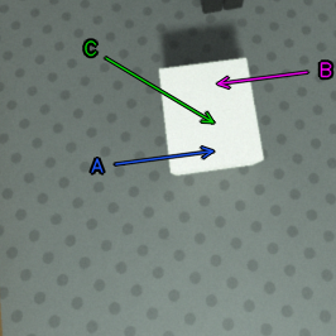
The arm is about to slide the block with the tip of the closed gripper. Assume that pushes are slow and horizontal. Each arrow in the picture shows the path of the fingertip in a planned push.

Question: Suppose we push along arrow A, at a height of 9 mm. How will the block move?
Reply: It slides, and turns counterclockwise by about 30° (seen from above).
